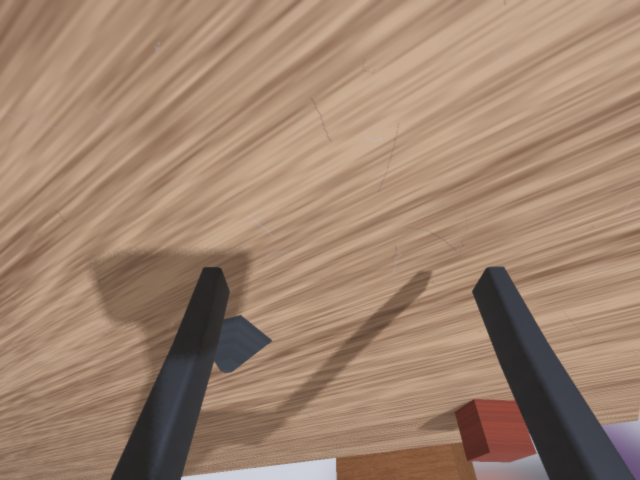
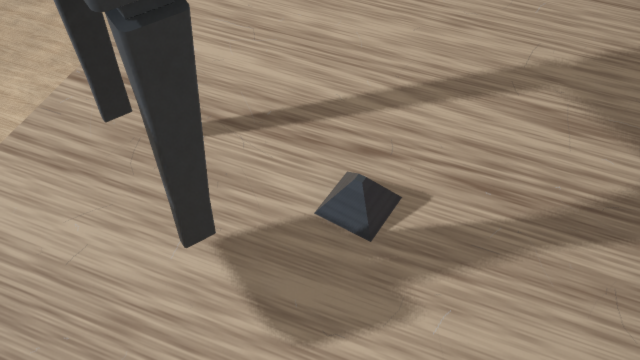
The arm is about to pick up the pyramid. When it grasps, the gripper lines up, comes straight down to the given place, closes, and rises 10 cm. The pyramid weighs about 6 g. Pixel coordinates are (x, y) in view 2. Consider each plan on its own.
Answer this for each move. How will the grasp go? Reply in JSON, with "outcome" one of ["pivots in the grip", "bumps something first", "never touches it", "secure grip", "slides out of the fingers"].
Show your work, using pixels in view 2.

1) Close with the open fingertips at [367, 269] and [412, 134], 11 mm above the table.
Way in: clear.
The fingers overlap it by 1 mm from their tips.
They meet a corner or a slope.
That's too steep for friction to hold.
Answer: {"outcome": "slides out of the fingers"}

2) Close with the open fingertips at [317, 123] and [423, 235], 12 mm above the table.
Way in: clear.
The fingers overlap it by 7 mm from their tips.
They meet a corner or a slope.
That's too steep for friction to hold.
Answer: {"outcome": "slides out of the fingers"}
